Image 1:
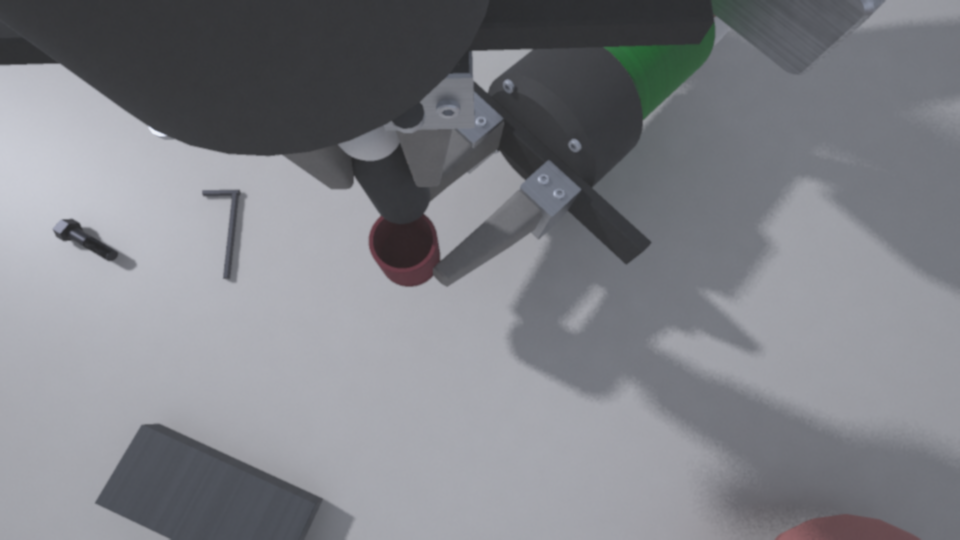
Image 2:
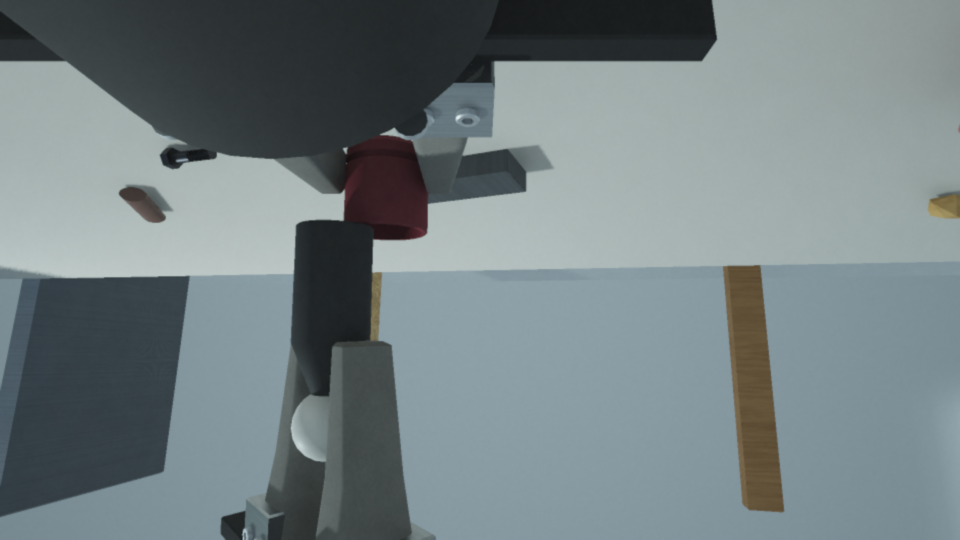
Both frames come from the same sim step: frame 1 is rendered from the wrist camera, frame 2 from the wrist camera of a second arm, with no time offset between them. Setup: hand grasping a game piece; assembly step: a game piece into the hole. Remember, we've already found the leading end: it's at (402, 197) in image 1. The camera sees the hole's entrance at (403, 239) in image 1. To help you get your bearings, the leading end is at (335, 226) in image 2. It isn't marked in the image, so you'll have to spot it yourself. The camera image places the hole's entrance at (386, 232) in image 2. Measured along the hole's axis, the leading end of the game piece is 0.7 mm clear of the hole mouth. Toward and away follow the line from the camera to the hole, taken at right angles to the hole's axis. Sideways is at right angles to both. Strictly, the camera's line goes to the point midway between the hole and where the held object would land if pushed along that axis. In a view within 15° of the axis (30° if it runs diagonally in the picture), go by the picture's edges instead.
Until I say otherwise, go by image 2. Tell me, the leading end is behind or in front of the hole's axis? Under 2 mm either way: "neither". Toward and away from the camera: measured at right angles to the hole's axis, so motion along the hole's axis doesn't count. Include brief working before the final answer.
Image 2: leading end at (335, 226), hole at (386, 232)
Image 1: leading end at (402, 197), hole at (403, 239)
Let g be the gap along the axis, d the offset away from image 2's camera, and s the offset to the right in image 2
s ≈ -13.5 mm
In image 2 it looks -1.0 mm out along the axis: 0.98 g + 0.22 d + 0.01 s = -1.0
In image 1 it looks 5.4 mm across the axis (right is positive): -0.99 d + 0.13 s = 5.4
Solving: g = 0.7 mm, d = -7.2 mm
Final answer: in front
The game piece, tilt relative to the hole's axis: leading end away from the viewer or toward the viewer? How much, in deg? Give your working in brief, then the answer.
If it were straight, the game piece would be seen about 77° from end-on
It's seen about 80° from end-on
Its tail end leans 80 - 77 = 3° away from the viewer, so its leading end points toward the viewer
Final answer: toward, 3°
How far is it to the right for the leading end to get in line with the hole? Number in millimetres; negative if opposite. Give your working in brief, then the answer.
Leading end at (335, 226), hole at (386, 232)
Gap along the axis ≈ 0.7 mm
Pushed straight in, it lands at (335, 224)
Its miss has a component of 50.4 px to the left
Scale that way ≈ 3.73 px/mm
Offset = 50.4 / 3.73 = 13.5 mm
Final answer: +13.5
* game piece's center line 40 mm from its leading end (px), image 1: (377, 144)
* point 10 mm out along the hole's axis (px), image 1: (399, 230)
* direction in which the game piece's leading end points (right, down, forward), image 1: [0.01, 0.21, 0.98]
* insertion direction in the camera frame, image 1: [-0.03, 0.24, 0.97]
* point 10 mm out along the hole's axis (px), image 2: (384, 267)
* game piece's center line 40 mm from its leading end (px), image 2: (330, 379)
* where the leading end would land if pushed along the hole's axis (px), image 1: (402, 198)
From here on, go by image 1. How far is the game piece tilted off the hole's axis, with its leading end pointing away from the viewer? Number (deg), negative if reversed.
+1
